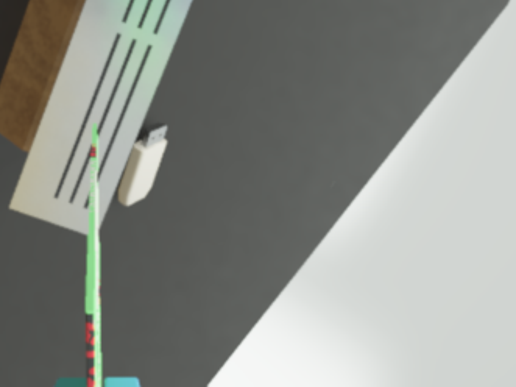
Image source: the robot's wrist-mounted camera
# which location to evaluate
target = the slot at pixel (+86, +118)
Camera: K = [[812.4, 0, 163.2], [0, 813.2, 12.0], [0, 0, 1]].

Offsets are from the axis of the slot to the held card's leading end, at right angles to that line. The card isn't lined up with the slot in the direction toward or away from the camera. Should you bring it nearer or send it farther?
Nearer
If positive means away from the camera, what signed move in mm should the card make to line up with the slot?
-1 mm
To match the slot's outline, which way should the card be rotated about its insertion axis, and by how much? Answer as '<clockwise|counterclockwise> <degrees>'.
clockwise 21
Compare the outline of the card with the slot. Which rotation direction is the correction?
Clockwise
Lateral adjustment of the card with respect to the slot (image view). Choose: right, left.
Left
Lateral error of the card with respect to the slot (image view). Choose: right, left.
Right
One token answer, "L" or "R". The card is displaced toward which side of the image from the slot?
R
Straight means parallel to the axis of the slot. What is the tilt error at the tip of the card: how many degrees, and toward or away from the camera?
11° away from the camera
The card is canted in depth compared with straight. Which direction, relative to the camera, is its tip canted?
Away from the camera
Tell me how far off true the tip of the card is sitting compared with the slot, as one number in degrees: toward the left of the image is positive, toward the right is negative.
2°
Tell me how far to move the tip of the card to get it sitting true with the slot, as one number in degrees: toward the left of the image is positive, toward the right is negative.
-2°
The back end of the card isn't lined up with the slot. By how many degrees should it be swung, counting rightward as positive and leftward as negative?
-2°
